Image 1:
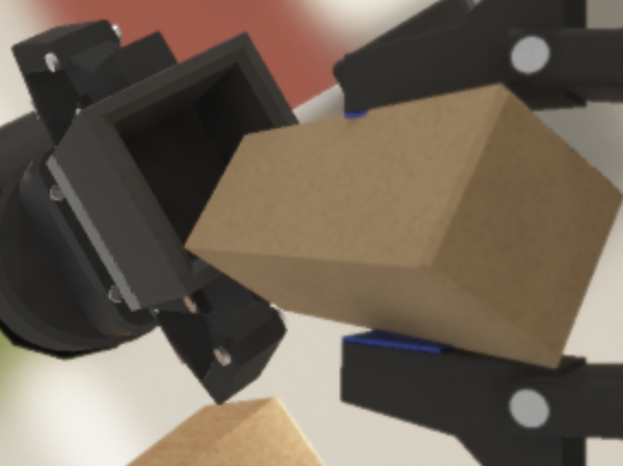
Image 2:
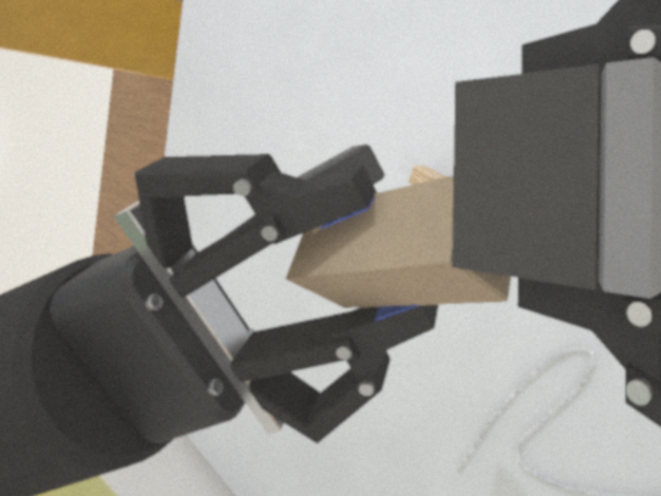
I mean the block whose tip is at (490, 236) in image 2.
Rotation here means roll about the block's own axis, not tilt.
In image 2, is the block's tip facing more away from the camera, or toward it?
toward

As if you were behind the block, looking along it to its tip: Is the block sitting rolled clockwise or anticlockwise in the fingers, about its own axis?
clockwise

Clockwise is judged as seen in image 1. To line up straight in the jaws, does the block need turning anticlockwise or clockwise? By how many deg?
anticlockwise, 29.8°

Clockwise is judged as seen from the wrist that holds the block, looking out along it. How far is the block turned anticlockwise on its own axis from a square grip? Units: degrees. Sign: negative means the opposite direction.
-29.8
